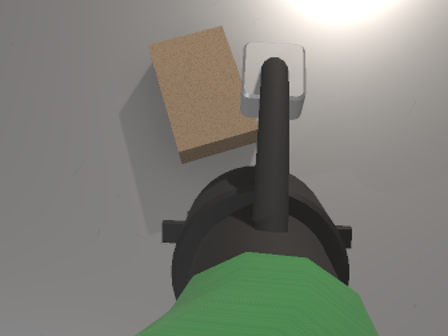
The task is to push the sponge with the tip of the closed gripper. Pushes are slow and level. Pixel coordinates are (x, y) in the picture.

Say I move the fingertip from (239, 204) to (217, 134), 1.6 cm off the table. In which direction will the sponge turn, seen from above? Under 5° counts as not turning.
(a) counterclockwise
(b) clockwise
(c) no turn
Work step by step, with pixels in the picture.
In the picture, it goes mostly up.
The center of mass is at (202, 93).
The push's line passes through the center of mass.
Pushing up, through the center of mass, slides it with almost no turn.
Answer: c
